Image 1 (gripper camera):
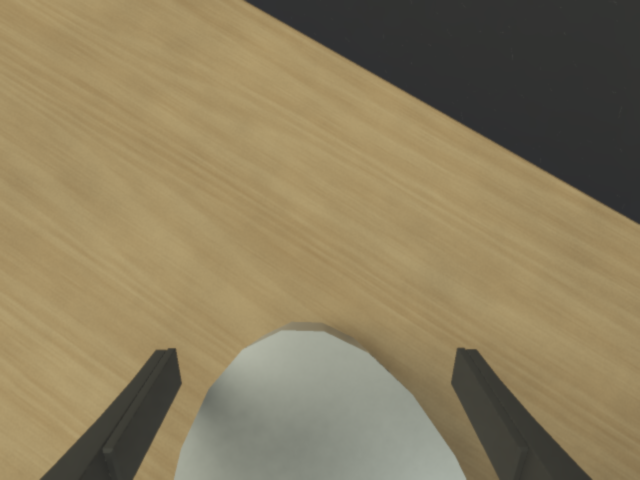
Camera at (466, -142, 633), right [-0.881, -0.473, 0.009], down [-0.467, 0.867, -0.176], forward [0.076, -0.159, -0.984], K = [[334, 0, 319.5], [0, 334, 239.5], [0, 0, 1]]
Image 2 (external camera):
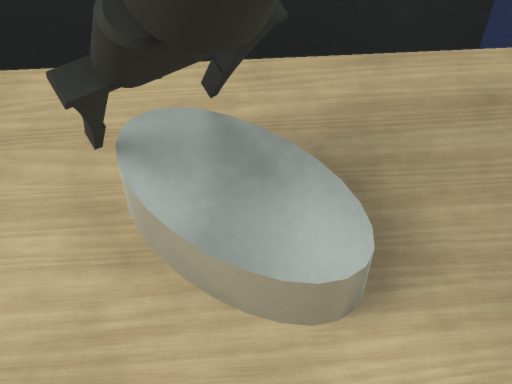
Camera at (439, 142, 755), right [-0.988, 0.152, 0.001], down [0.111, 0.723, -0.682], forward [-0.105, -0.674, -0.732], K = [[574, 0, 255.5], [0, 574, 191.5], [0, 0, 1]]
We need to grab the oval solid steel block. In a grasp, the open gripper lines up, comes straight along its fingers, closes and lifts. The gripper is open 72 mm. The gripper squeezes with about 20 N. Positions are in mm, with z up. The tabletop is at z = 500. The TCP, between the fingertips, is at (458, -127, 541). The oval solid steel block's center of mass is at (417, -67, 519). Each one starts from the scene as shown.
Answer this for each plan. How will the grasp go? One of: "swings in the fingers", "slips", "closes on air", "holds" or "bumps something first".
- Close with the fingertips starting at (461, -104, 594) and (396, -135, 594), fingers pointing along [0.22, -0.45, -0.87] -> closes on air
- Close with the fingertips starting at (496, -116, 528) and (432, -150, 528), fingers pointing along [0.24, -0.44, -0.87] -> slips
